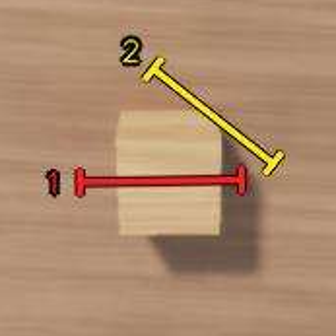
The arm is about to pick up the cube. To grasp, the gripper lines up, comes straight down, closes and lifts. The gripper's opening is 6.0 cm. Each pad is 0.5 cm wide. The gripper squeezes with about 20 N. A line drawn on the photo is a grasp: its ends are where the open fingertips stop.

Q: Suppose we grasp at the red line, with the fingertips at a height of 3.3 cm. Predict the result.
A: It's held firmly, and lifts cleanly.
